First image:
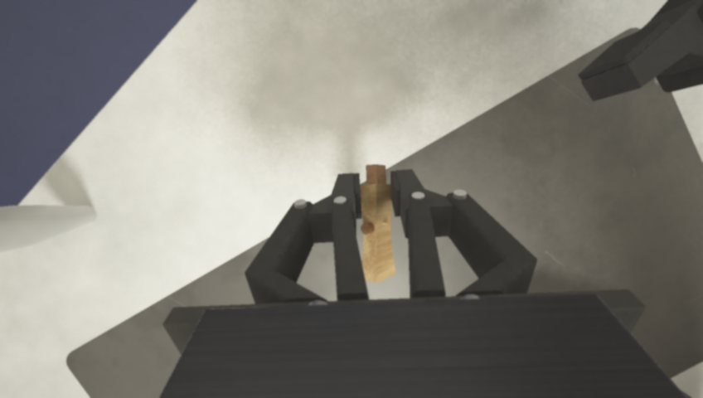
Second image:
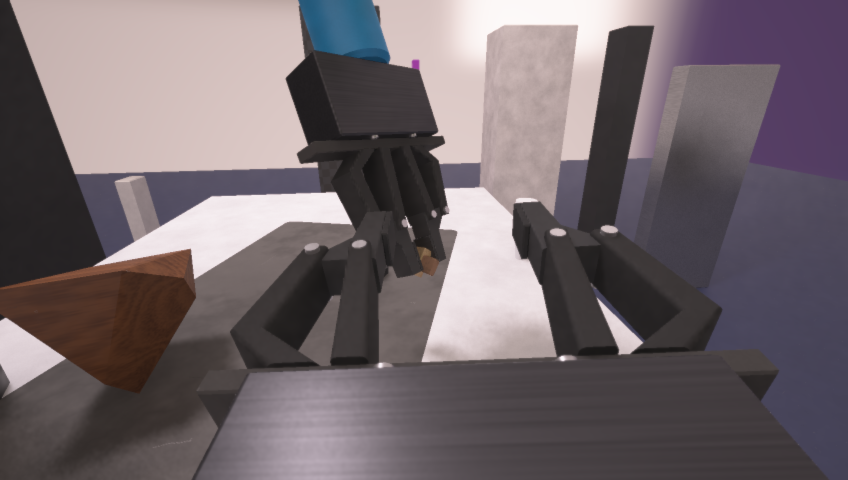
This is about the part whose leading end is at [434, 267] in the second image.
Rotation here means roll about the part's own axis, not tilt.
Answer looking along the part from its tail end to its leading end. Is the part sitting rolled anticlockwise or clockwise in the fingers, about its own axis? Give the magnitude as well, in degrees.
32° anticlockwise
